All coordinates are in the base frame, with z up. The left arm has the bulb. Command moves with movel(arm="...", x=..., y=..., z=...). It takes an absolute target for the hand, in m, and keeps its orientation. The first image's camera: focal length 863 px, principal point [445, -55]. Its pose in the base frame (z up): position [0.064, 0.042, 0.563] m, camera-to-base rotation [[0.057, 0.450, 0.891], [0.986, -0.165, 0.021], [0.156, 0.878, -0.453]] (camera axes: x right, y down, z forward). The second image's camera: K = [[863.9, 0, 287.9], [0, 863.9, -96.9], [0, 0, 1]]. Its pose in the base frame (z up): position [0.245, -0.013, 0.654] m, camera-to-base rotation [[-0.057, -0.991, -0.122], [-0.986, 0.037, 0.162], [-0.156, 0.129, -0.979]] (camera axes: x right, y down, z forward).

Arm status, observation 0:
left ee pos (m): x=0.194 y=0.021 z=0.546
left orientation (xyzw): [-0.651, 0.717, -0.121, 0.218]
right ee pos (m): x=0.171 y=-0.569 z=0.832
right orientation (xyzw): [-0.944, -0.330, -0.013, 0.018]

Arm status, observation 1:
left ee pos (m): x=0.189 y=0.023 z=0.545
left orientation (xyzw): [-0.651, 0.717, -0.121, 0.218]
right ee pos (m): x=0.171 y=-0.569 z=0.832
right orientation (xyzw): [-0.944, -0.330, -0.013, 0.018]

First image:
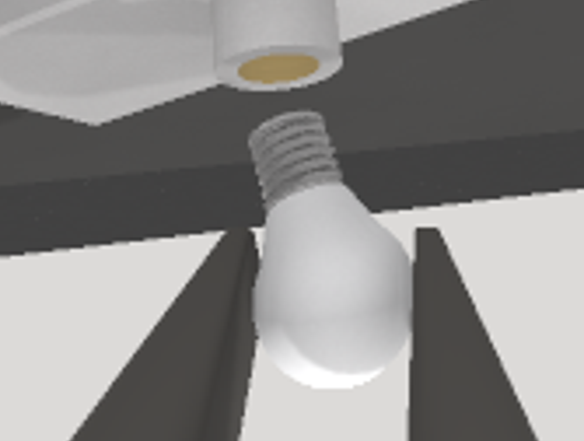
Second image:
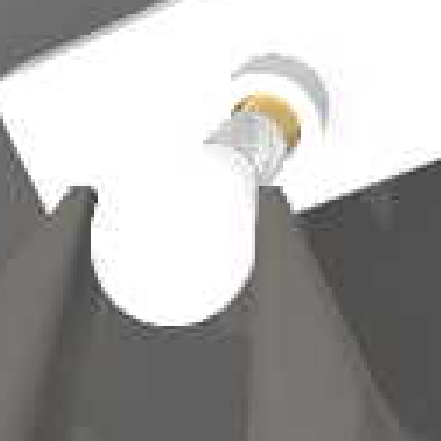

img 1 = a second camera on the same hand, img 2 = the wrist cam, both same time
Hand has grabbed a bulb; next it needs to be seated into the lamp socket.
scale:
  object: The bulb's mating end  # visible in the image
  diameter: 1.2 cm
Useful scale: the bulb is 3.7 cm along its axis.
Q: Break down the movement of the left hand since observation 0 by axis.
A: x=-0.005 y=0.002 z=-0.001
